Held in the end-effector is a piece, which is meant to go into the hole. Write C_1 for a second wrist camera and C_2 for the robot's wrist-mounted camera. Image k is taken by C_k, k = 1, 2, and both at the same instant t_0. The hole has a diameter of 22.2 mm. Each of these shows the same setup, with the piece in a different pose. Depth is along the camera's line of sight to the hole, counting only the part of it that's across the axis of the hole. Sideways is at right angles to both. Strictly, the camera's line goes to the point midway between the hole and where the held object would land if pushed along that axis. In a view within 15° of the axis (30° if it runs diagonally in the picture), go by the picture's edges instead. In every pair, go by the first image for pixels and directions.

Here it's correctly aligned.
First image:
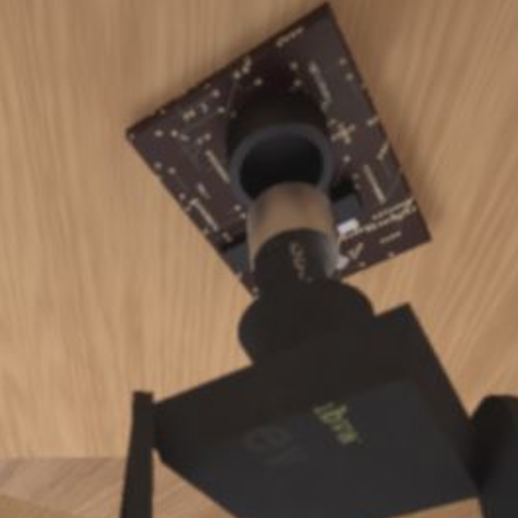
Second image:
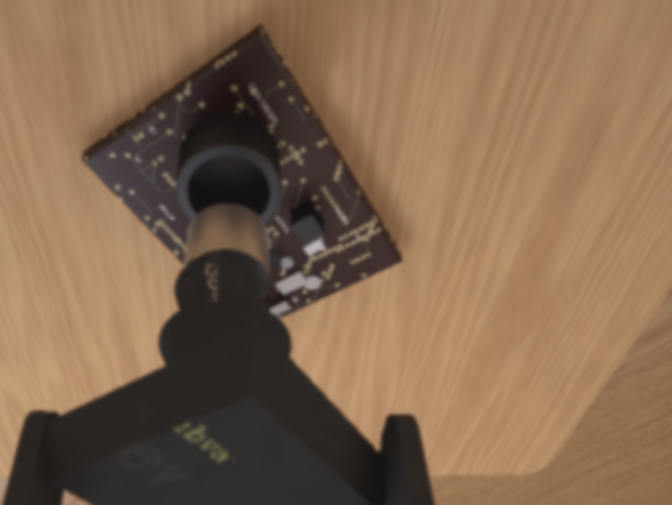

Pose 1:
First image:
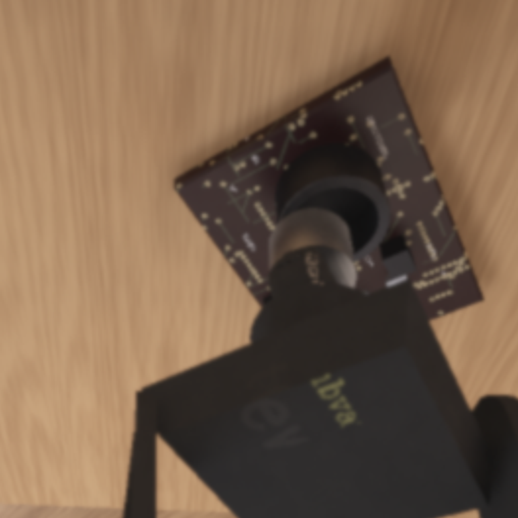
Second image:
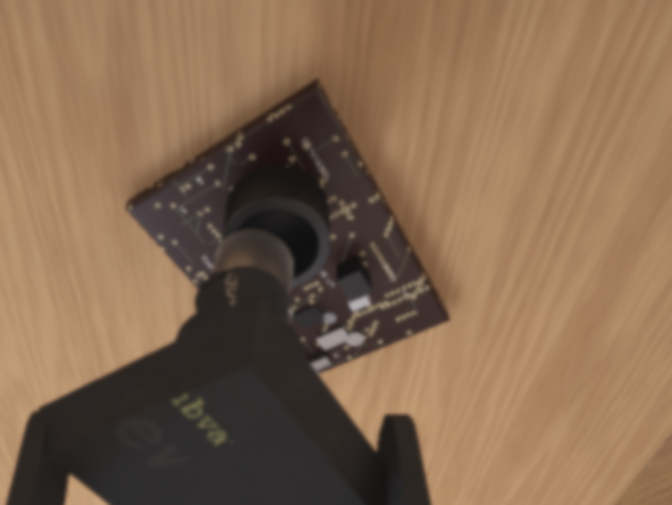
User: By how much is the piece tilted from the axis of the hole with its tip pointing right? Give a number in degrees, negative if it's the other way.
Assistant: 1
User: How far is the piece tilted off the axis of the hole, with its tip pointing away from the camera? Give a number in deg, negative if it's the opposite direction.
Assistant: 5
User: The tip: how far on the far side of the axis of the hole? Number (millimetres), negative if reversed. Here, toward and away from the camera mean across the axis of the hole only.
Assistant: 2
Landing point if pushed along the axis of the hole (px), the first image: [308, 239]

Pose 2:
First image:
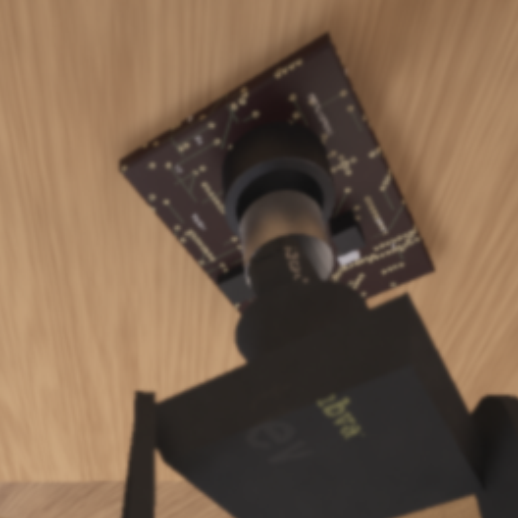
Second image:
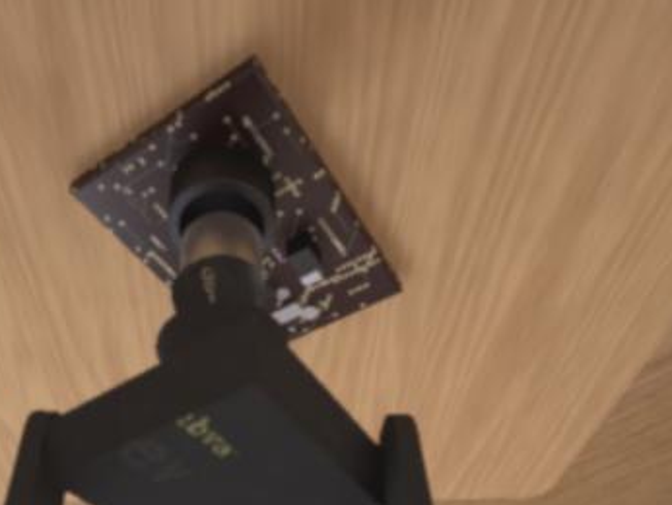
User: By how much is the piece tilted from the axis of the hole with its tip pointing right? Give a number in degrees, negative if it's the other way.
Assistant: -2
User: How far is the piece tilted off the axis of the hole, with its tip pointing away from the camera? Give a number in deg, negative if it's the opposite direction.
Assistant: 2
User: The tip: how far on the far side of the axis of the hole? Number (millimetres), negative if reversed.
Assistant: 2
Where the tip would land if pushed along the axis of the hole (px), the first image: [278, 213]

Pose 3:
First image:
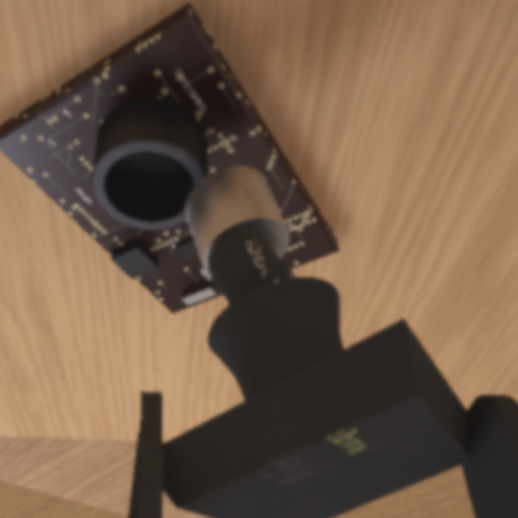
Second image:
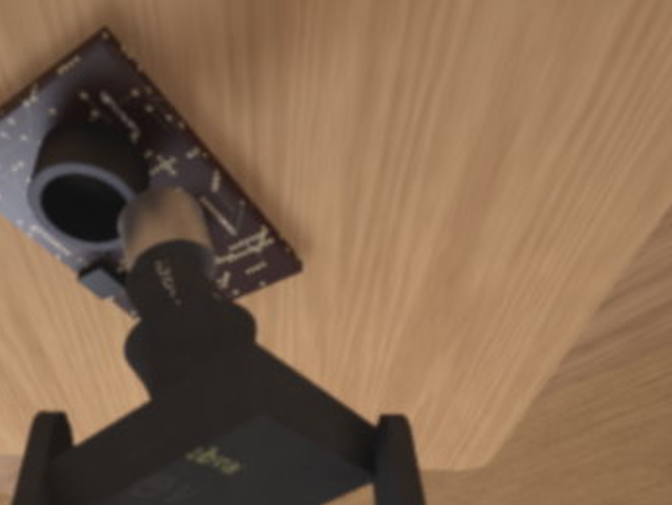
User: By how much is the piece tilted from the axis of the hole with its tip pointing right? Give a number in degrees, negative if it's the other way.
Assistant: -16
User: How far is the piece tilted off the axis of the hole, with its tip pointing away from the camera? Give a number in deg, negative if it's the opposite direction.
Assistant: -1
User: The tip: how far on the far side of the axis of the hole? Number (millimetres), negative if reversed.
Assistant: 0
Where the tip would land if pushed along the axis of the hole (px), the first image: [225, 189]

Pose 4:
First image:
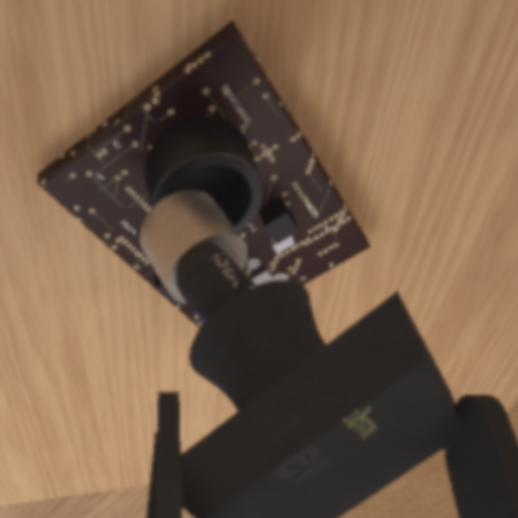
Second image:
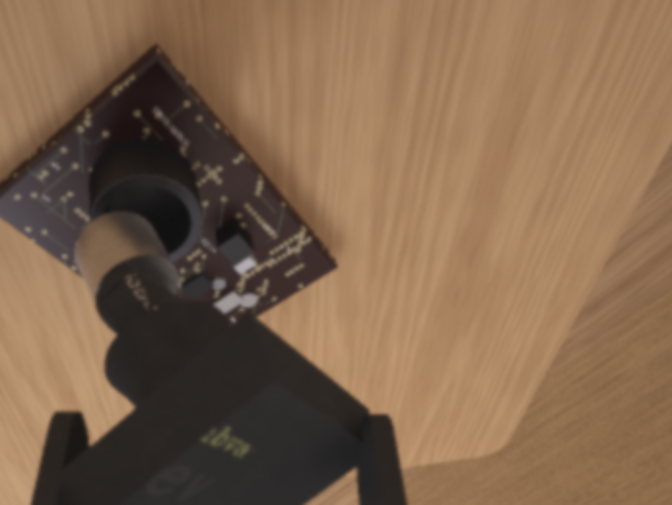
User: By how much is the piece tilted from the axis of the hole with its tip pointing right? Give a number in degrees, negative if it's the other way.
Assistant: -16
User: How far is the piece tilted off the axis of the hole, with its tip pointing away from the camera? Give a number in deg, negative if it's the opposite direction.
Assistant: -5
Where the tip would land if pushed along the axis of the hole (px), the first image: [173, 210]

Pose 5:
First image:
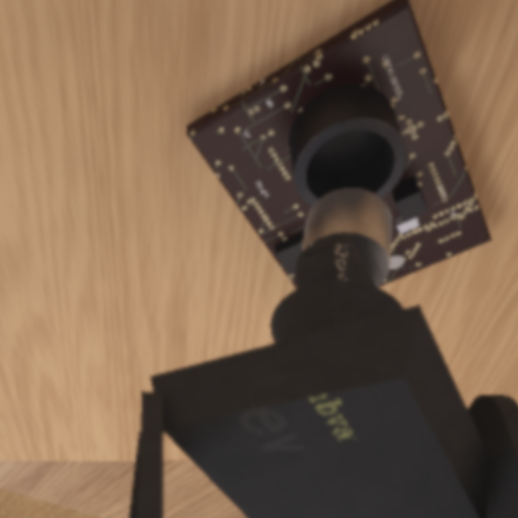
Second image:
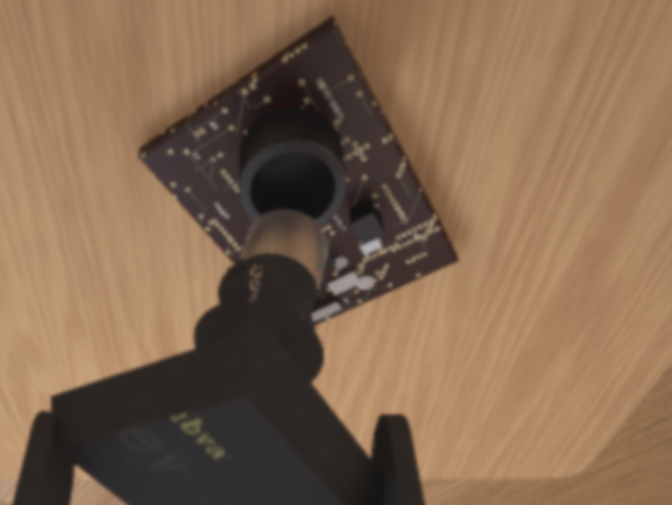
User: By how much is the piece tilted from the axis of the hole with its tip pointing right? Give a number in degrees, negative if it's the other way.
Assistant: 11
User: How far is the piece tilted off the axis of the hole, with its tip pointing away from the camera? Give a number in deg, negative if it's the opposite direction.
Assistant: 6
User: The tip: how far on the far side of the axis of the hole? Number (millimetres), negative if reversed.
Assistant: 4
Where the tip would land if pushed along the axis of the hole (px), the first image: [340, 185]
